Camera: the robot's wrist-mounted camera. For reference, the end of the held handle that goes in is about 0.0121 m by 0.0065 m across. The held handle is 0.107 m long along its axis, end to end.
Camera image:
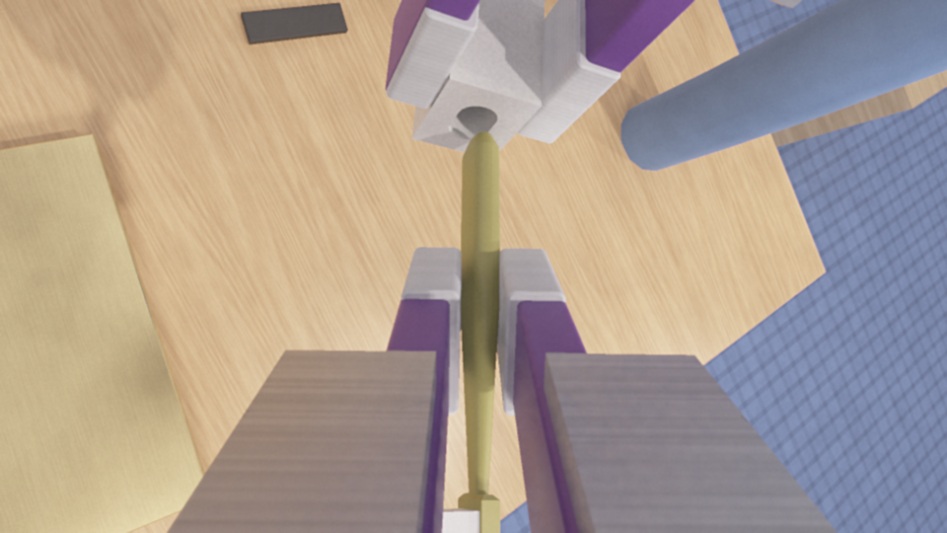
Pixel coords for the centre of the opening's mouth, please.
(472, 123)
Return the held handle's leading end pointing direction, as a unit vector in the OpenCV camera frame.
[0.01, -0.95, 0.31]
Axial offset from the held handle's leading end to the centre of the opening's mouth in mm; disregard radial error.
2.2 mm
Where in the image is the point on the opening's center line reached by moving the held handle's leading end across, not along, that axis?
(472, 131)
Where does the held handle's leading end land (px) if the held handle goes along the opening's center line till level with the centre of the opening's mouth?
(481, 131)
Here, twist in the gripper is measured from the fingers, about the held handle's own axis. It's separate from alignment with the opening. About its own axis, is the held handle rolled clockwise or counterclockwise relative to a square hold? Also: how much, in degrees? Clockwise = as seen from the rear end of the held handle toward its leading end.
Clockwise, 25°
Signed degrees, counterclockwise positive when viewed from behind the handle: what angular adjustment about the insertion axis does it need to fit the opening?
+4
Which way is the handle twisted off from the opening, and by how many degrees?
Clockwise, 4°
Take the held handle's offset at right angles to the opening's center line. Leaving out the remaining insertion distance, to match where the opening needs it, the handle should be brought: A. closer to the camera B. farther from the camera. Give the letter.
A
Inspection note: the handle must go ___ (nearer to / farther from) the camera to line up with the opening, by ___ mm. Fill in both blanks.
Nearer to, 3.2 mm
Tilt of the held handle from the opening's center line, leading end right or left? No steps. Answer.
Left
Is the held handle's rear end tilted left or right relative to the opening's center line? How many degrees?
Right, 3°
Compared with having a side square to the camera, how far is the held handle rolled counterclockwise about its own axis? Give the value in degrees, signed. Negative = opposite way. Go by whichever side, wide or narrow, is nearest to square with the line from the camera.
-27
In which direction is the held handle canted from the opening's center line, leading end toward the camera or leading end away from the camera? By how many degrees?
Toward, 1°
